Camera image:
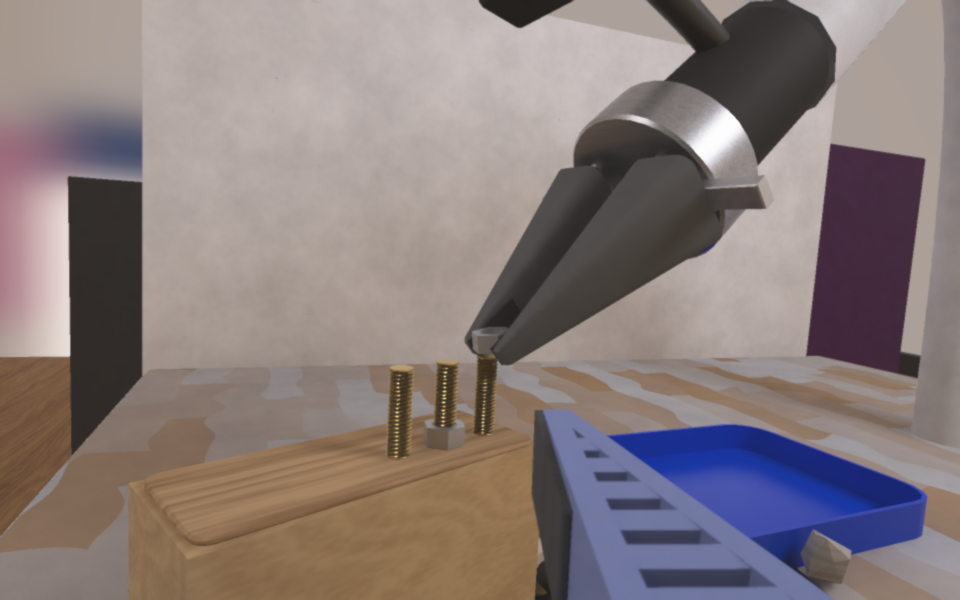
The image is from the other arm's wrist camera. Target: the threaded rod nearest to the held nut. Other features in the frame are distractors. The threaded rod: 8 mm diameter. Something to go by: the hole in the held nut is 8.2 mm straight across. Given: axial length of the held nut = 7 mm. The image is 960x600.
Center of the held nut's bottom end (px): [493, 349]
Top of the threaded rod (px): [487, 355]
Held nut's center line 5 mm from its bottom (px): [492, 336]
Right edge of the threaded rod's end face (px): [498, 356]
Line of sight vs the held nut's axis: 74.7 degrees
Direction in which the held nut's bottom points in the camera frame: [0.07, 0.98, 0.18]
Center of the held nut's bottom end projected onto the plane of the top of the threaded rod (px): [492, 356]
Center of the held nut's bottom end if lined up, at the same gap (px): [487, 349]
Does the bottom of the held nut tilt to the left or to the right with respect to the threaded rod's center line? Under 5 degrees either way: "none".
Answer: Right
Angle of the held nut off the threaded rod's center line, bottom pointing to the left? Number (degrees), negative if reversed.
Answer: -7.2
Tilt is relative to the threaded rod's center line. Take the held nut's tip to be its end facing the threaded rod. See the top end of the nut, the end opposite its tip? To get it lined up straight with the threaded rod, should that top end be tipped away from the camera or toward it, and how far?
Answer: Away from the camera, 4.9 degrees.
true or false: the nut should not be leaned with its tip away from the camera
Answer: true
